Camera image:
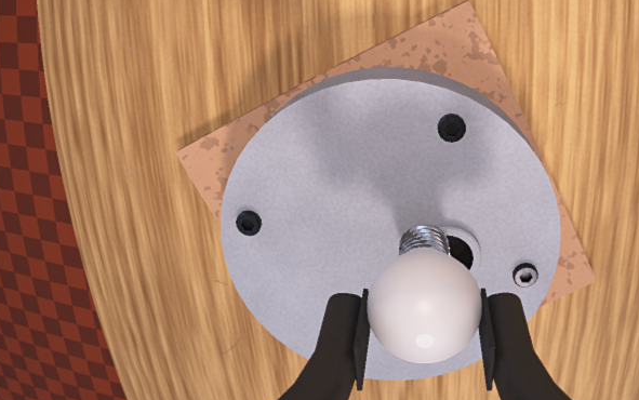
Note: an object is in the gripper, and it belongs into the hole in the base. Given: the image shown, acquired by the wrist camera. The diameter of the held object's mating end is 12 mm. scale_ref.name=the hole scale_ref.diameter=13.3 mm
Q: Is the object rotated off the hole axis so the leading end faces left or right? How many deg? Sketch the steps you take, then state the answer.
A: Leading end at (424, 245)
30 mm back along its center line: (424, 318)
If it were straight, that would be at (424, 318)
The difference has a component of 0.2 px left
At about 5.28 px/mm, that's 0.2 / 5.28 = 0.0 mm
Its back end leans asin(0.0 / 30) = 0° that way
So: 0°
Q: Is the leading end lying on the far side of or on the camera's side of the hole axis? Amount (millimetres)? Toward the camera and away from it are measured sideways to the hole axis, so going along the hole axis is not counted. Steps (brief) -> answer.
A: Leading end at (424, 245), hole at (446, 259)
Gap along the axis ≈ 1.3 mm
Pushed straight in, it lands at (424, 242)
Its miss has a component of 17.7 px towards the camera
Scale that way ≈ 3.62 px/mm
Offset = 17.7 / 3.62 = 4.9 mm
So: camera's side, 4.9 mm
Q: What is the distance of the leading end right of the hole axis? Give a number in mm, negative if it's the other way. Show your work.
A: Leading end at (424, 245), hole at (446, 259)
Gap along the axis ≈ 1.3 mm
Pushed straight in, it lands at (424, 242)
Its miss has a component of 21.2 px left
Scale that way ≈ 4.17 px/mm
Offset = 21.2 / 4.17 = 5.1 mm
So: -5.1
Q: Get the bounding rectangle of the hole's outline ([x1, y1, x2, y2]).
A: [418, 235, 473, 282]
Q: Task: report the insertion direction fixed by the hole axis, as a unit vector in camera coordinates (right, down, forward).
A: [0.00, -0.26, 0.97]
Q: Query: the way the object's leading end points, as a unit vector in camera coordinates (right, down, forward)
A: [0.01, -0.26, 0.97]
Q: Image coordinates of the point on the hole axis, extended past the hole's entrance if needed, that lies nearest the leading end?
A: (446, 262)
